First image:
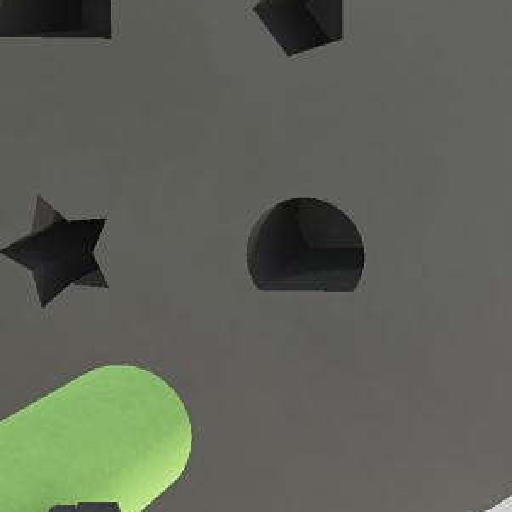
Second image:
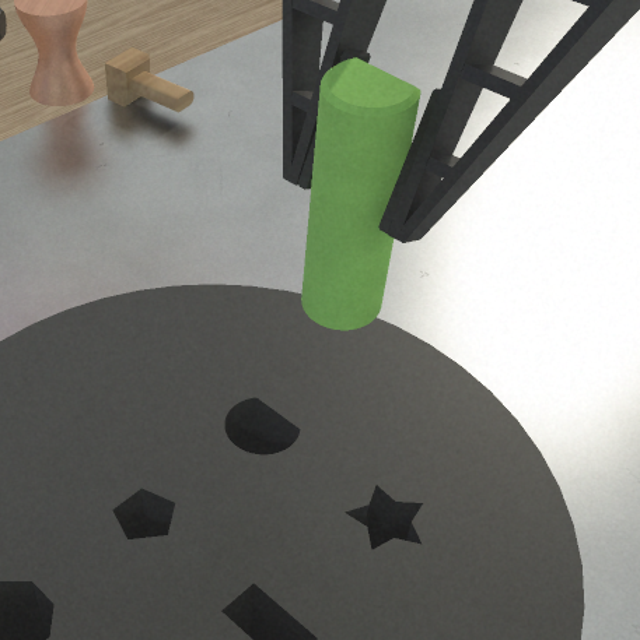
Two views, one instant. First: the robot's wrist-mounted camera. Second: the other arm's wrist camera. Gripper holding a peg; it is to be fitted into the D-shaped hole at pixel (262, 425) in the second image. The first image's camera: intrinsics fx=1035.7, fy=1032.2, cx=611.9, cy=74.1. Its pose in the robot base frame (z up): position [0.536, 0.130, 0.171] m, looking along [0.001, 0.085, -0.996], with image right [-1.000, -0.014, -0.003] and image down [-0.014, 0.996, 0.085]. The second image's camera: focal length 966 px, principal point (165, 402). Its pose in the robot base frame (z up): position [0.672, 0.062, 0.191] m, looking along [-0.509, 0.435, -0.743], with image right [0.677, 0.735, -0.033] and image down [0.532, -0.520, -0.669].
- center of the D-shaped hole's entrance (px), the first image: (305, 255)
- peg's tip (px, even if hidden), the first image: (125, 432)
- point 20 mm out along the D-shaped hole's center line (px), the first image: (257, 297)
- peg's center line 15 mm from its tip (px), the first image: (44, 490)
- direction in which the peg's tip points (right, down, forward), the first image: [0.04, -0.02, 1.00]
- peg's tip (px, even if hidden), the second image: (340, 304)
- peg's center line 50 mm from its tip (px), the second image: (371, 81)
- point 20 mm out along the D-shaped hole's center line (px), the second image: (266, 362)
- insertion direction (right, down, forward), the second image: [0.03, 0.67, 0.74]
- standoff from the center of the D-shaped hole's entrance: 36 mm
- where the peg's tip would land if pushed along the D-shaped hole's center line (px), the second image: (324, 422)
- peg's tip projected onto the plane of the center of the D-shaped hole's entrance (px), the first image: (242, 325)
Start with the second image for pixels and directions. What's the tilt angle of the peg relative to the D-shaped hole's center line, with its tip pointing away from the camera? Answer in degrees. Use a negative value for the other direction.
4
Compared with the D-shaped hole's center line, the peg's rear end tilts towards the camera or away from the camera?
towards
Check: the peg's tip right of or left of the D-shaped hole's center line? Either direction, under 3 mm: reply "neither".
right
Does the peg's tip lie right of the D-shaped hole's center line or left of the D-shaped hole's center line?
right
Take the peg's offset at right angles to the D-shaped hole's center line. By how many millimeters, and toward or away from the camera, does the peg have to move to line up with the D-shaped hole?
3 mm toward the camera.
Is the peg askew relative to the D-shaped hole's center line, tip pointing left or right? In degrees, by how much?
0°
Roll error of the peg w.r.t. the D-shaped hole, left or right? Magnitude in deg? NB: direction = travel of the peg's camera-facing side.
right, 1°
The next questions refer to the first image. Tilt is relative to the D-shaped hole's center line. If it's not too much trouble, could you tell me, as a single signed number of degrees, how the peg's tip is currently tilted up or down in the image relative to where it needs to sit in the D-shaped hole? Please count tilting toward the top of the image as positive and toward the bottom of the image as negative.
-3°
